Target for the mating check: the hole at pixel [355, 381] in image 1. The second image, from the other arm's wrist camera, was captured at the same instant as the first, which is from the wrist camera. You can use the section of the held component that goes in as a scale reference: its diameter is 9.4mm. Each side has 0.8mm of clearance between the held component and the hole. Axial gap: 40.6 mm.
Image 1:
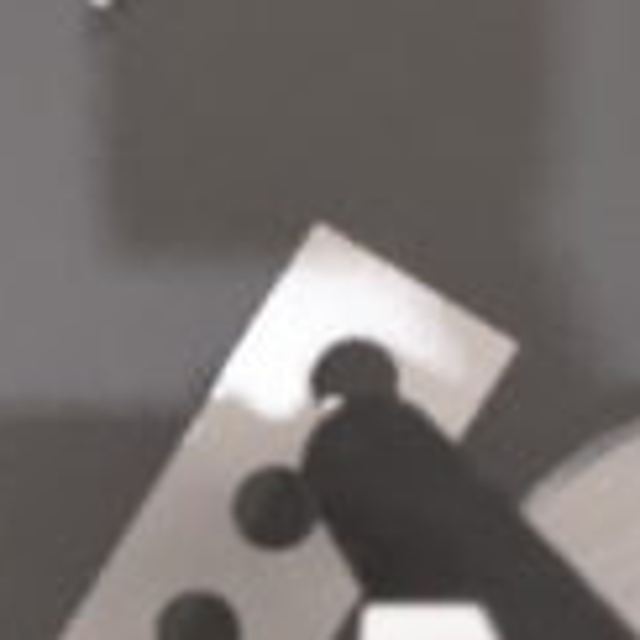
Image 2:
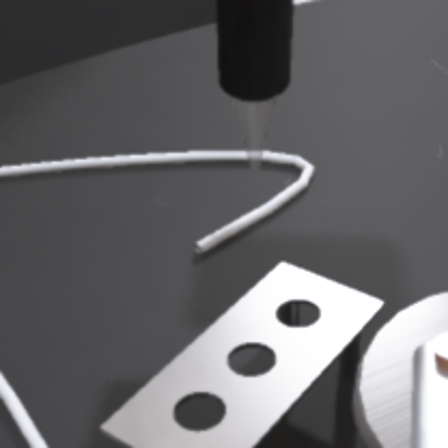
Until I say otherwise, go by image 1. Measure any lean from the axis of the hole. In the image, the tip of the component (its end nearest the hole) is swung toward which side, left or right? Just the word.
left
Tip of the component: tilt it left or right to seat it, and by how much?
Right by 3°
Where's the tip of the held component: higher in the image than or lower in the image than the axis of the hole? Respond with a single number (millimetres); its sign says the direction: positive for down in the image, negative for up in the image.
+4
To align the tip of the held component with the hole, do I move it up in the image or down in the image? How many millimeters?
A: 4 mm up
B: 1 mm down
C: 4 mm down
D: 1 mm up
A
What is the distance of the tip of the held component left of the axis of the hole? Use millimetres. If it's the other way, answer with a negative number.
+8
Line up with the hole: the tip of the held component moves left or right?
Right
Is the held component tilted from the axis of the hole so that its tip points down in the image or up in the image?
Up
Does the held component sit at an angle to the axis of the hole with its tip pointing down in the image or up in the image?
Up
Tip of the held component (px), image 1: [330, 407]
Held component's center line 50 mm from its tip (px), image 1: [448, 566]
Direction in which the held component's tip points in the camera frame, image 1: [0.00, -0.35, 0.94]
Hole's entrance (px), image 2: [298, 313]
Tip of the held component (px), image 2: [254, 165]
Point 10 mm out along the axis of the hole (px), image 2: [298, 278]
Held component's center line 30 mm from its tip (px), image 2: [254, 39]
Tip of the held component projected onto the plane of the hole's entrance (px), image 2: [261, 322]
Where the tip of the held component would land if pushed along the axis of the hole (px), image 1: [287, 411]
